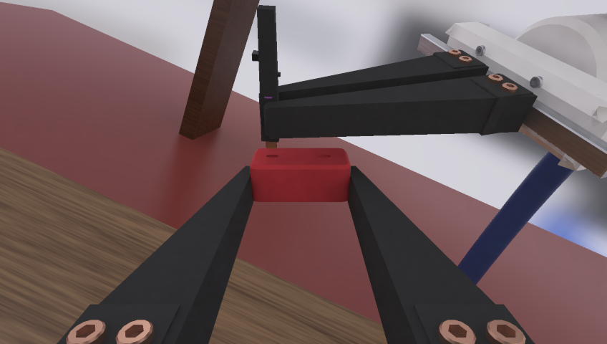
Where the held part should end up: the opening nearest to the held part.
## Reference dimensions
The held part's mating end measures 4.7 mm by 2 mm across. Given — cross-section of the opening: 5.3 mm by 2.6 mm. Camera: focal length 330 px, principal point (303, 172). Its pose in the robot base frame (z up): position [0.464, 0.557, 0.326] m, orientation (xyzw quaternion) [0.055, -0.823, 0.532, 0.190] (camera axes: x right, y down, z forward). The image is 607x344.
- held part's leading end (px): (271, 147)
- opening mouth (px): (272, 155)
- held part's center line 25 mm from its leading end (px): (269, 92)
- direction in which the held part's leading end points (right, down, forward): [-0.04, 0.75, 0.66]
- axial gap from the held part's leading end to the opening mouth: 3.0 mm
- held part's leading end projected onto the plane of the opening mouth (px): (271, 153)
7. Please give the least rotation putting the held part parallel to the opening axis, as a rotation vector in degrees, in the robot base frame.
[15, 0, -6]
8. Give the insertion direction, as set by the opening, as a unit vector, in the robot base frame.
[-0.37, 0.00, -0.93]
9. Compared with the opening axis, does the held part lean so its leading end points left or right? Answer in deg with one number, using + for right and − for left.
0
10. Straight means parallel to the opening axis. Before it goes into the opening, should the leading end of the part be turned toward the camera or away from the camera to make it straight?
toward
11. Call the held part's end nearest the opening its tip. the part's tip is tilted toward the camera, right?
no
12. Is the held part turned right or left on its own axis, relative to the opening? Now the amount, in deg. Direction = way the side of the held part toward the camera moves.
Can't tell exactly from this view: probably between 35° left and 7° right. I'd look again from closer, or from another side.
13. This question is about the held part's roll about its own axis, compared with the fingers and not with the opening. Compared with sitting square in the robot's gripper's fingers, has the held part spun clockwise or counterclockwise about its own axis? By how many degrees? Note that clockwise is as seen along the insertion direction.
Hard to tell from this view: probably between 47° clockwise and 5° clockwise. I'd look again from closer, or from another side.
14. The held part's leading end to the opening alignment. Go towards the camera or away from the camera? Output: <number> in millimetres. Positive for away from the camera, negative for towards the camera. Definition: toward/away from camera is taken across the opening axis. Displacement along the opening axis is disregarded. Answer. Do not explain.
-2.3
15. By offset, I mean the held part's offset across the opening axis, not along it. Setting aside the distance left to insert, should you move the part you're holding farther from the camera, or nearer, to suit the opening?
Nearer
